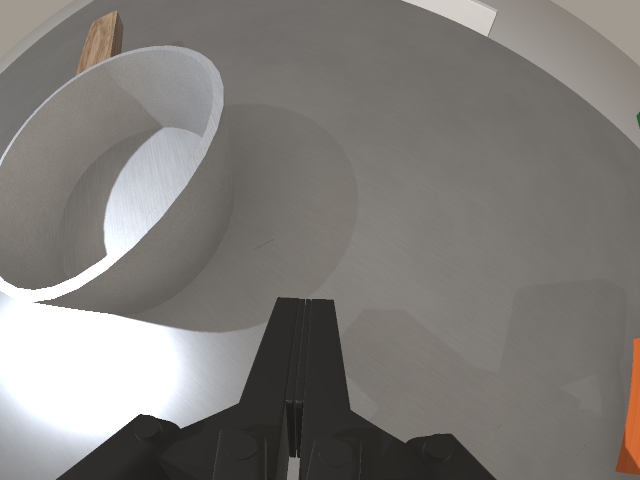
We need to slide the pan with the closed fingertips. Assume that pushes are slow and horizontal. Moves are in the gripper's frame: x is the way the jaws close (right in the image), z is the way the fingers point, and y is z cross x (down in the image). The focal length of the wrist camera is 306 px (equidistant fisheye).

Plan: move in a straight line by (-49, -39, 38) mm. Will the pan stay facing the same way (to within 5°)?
No.

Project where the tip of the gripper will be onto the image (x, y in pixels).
(185, 170)

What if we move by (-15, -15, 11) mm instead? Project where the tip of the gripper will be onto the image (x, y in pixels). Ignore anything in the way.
(255, 264)
